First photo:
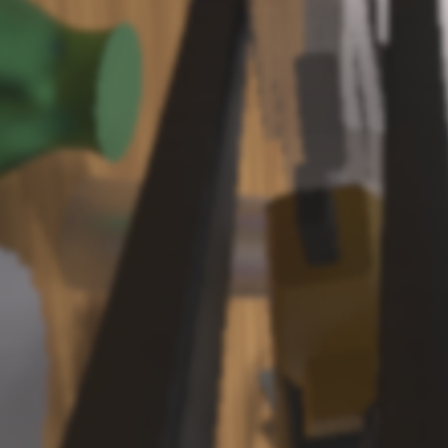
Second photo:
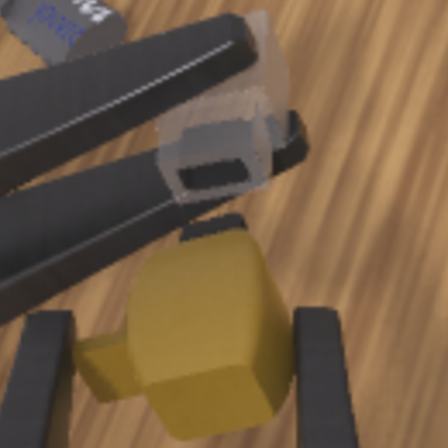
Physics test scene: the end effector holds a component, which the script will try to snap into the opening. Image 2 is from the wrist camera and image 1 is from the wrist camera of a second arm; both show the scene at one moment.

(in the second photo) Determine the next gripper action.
Swing the component's tail end 2 degrees left and 7 degrees away from the camera, pivoting on its tip. Move the component 0.6 mm left and 1.5 mm toward the camera. Then guide it straight in.
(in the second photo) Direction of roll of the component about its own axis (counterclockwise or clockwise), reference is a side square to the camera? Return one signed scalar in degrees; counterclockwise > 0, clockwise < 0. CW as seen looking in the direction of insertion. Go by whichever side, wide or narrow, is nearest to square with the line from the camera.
21
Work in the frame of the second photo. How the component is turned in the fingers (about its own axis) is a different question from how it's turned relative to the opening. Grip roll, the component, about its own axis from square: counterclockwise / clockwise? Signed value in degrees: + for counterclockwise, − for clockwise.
18
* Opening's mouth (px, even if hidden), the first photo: (322, 138)
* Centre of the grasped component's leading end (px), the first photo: (310, 191)
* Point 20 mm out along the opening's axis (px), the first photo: (333, 268)
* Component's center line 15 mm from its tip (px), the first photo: (331, 273)
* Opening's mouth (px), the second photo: (214, 175)
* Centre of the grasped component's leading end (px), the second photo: (214, 227)
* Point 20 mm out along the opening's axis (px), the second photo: (203, 298)
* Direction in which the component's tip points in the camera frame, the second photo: [-0.02, -0.73, 0.69]
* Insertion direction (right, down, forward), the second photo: [0.03, -0.80, 0.60]
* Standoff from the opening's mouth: 7.5 mm
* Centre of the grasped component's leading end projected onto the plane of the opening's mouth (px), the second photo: (218, 184)
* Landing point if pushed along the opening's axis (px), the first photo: (305, 140)
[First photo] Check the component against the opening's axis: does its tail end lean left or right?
Right
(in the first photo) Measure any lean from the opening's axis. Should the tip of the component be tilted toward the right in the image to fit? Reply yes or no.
yes
